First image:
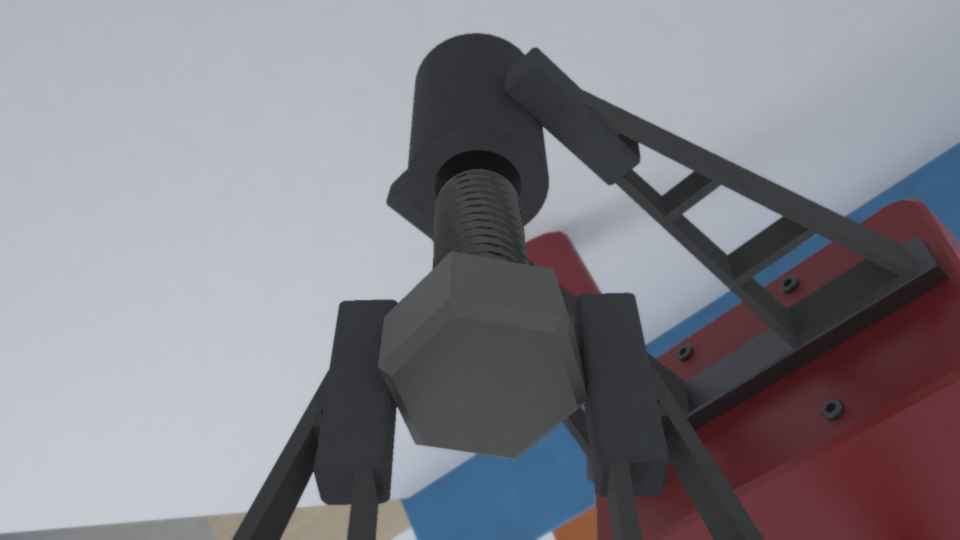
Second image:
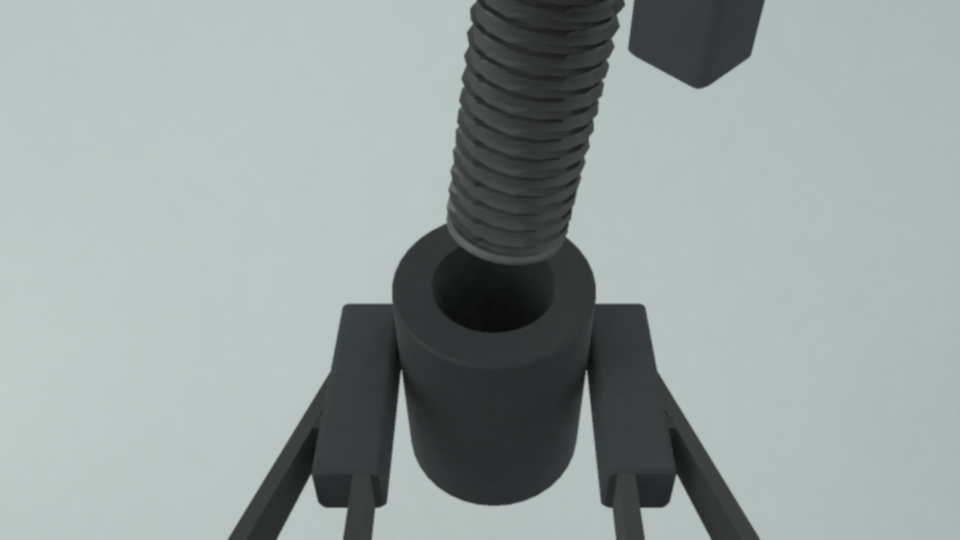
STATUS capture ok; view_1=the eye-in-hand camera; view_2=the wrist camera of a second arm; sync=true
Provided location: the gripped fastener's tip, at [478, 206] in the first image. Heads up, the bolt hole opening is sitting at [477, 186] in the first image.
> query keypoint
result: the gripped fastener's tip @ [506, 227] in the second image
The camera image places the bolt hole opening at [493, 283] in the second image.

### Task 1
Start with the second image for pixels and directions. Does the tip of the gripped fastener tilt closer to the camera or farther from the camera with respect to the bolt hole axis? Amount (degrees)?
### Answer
6° closer

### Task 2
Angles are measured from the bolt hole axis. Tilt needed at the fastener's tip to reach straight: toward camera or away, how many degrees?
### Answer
Away, 6°

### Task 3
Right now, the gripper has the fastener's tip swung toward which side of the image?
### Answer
Left

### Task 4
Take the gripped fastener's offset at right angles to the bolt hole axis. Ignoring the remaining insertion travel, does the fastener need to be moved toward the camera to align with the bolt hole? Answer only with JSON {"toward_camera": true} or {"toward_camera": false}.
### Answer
{"toward_camera": true}

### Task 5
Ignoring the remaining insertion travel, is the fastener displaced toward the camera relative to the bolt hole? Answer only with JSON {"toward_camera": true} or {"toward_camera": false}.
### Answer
{"toward_camera": false}
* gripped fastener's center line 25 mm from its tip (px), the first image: [481, 279]
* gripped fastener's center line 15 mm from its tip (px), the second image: [524, 127]
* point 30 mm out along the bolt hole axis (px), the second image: [493, 101]
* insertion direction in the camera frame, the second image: [0.00, 0.67, 0.75]
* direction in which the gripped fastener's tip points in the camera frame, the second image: [-0.13, 0.74, 0.66]
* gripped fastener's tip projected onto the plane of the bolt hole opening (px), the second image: [505, 275]
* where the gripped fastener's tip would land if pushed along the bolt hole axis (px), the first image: [477, 177]
